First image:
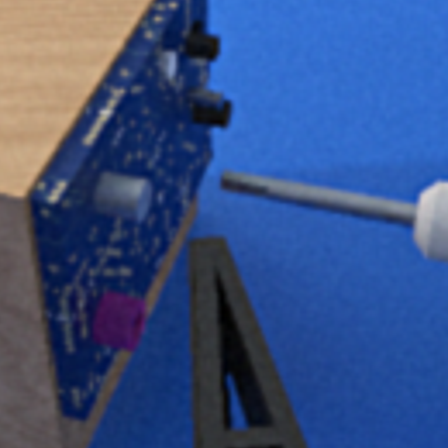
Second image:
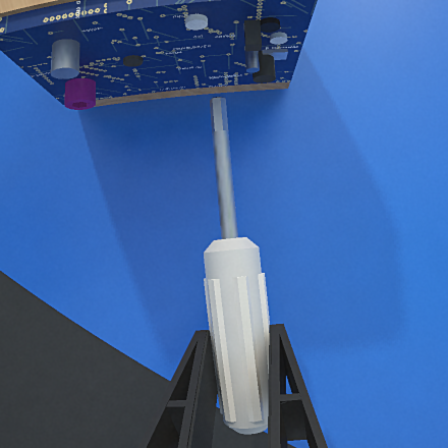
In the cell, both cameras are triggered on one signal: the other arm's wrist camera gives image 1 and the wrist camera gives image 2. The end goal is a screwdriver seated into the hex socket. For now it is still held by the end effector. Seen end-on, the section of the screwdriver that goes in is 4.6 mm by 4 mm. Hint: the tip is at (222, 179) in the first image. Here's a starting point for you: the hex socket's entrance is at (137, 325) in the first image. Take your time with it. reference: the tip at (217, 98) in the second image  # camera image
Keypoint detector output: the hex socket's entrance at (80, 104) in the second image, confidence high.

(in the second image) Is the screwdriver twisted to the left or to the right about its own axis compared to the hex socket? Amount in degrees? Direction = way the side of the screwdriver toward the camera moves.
Unclear from this view: probably between 13 degrees left and 16 degrees right. A closer look or another angle would help.
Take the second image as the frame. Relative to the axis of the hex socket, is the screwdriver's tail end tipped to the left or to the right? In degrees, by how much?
1 degree right
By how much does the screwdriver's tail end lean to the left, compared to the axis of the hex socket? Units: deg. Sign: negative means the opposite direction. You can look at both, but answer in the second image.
-1
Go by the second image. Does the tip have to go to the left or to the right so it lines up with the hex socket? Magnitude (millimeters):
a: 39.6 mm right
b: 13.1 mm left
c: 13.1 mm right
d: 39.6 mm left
d
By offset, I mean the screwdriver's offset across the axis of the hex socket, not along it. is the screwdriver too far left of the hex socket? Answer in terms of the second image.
no
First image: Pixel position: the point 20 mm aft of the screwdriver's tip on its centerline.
(318, 198)
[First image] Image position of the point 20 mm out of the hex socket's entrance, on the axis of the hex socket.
(245, 352)
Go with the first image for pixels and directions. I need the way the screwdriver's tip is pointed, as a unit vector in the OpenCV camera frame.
[-0.95, -0.15, 0.28]
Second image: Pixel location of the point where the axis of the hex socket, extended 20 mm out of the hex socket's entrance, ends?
(80, 171)
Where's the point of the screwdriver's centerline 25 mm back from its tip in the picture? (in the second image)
(224, 185)
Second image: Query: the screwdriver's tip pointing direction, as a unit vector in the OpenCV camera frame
[-0.10, -0.99, 0.01]
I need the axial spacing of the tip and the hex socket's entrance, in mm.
3.2
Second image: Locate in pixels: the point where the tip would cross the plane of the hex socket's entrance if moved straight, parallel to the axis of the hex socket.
(216, 88)
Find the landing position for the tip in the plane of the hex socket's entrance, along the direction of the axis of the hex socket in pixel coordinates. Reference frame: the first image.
(207, 176)
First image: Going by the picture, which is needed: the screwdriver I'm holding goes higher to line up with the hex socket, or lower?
lower
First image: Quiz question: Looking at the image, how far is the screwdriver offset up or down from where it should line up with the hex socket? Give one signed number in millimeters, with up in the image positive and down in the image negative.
+30.1 mm
